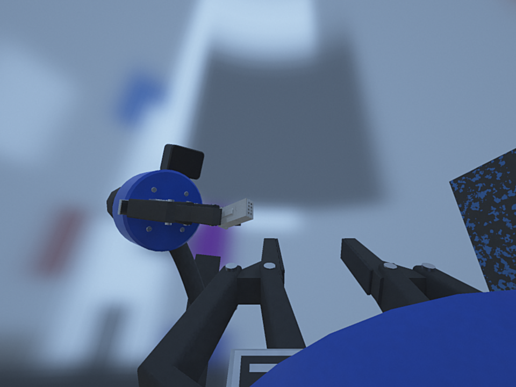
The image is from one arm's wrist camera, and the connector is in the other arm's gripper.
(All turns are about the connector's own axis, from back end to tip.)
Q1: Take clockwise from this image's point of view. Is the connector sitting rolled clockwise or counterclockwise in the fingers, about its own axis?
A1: clockwise
